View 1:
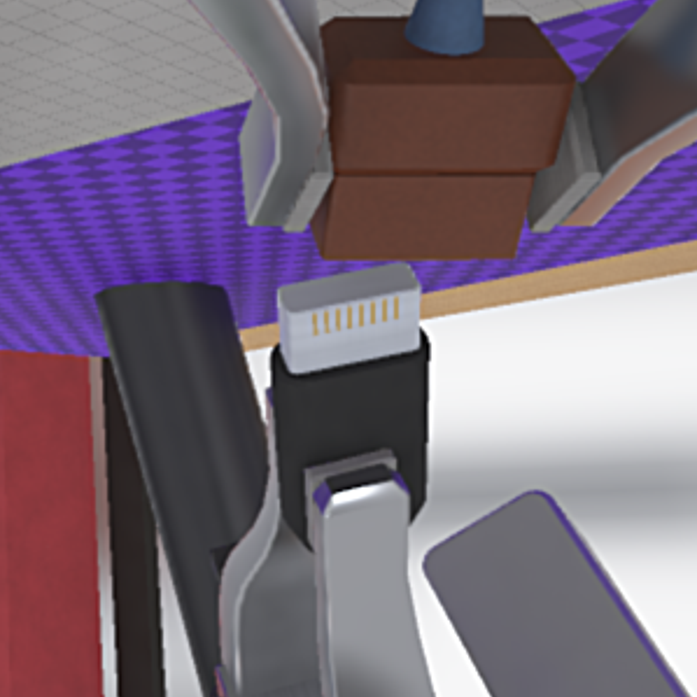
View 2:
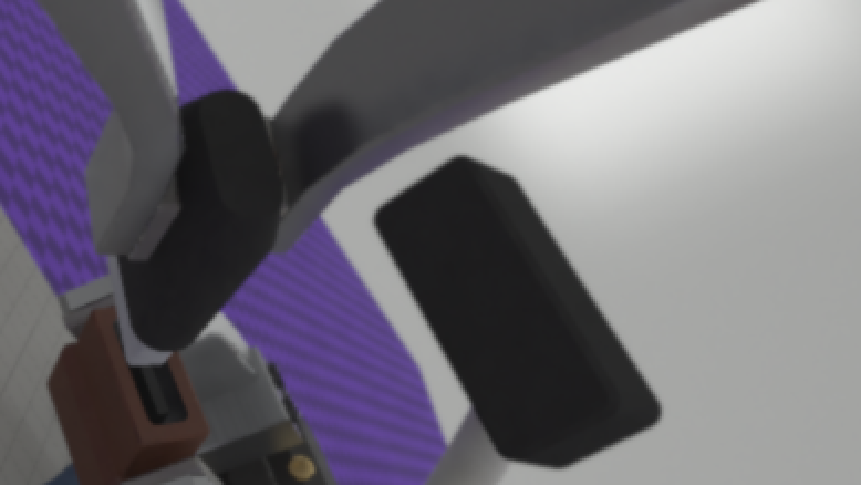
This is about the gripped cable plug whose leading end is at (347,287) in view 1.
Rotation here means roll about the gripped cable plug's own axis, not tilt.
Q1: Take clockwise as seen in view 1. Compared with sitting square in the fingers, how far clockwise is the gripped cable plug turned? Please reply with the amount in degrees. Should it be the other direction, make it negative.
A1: 3
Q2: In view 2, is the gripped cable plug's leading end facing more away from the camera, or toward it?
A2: away
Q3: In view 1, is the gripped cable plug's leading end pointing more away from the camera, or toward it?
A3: toward
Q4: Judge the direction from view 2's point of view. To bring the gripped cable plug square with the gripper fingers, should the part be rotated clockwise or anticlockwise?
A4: clockwise
